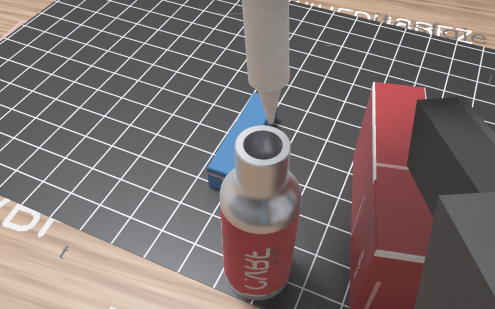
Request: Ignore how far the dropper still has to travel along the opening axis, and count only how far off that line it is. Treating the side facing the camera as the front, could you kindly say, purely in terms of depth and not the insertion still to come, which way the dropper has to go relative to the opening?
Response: Toward the back
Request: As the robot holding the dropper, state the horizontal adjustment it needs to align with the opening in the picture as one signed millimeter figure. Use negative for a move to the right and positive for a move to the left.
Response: +2.1 mm
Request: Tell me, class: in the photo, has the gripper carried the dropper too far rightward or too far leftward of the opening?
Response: It has carried it too far rightward.
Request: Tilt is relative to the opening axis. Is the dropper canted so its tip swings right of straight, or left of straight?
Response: Right
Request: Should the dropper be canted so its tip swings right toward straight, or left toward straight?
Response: Left
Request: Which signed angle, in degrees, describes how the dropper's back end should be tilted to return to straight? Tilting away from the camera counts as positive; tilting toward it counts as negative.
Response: -3°
